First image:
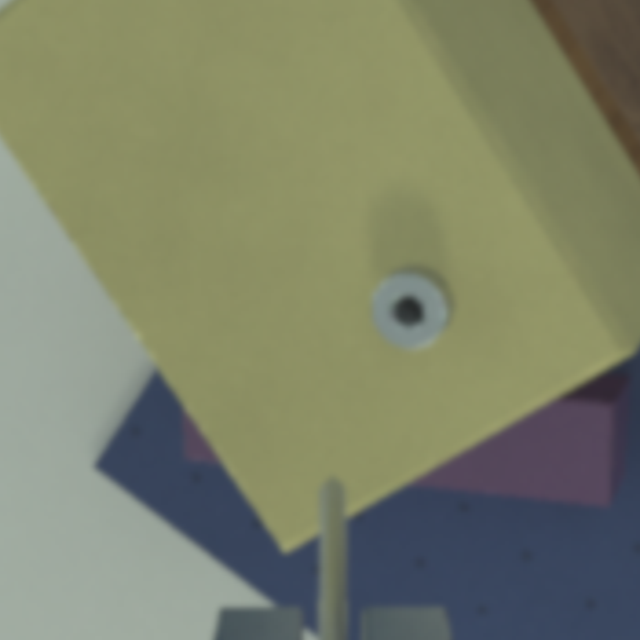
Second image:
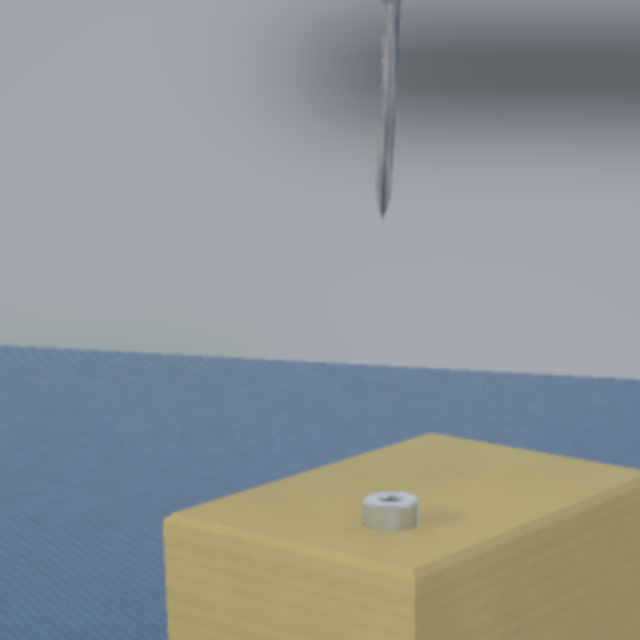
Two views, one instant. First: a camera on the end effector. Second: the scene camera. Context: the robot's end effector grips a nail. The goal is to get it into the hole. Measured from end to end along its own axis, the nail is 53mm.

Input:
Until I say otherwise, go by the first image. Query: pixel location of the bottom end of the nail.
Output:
(332, 476)

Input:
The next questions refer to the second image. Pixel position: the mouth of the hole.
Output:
(391, 498)

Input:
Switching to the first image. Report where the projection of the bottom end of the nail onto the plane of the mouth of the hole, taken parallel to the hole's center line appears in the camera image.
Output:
(453, 339)

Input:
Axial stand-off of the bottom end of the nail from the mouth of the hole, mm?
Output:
47.5 mm

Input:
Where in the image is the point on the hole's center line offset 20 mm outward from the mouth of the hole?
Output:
(358, 361)

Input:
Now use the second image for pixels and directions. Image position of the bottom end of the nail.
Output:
(382, 218)

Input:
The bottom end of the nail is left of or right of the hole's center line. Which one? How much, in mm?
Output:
left, 1.1 mm

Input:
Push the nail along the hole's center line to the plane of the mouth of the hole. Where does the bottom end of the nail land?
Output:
(384, 508)

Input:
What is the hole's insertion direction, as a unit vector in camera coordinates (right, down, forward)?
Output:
[0.00, 0.96, 0.29]

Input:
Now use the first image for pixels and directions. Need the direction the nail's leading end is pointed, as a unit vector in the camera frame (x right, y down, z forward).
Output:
[0.00, -0.43, 0.90]

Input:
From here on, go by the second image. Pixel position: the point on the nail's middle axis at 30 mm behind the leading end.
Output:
(391, 29)

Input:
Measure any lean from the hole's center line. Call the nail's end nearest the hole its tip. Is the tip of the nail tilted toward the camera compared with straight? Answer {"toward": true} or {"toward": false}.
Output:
{"toward": false}

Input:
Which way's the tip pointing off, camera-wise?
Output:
Away from the camera.

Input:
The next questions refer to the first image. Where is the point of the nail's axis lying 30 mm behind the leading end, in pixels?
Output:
(332, 613)

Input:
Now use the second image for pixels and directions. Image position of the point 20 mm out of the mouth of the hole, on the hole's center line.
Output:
(390, 382)

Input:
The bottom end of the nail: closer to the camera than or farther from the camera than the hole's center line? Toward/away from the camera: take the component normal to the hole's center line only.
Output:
closer

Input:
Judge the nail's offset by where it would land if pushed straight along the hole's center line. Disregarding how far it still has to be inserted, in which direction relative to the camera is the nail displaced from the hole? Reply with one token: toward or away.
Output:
toward

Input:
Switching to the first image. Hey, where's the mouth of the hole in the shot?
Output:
(407, 312)
